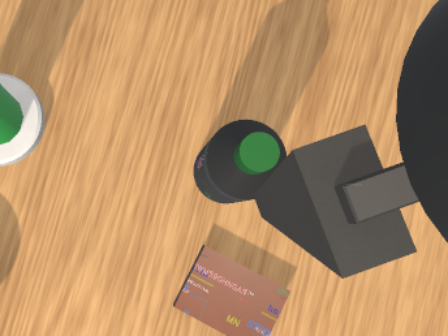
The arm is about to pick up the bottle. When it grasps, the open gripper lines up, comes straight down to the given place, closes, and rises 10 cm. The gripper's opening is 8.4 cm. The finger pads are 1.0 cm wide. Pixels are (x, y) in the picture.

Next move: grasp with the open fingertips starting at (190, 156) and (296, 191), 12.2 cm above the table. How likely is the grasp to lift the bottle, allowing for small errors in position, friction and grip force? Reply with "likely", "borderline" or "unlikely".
borderline
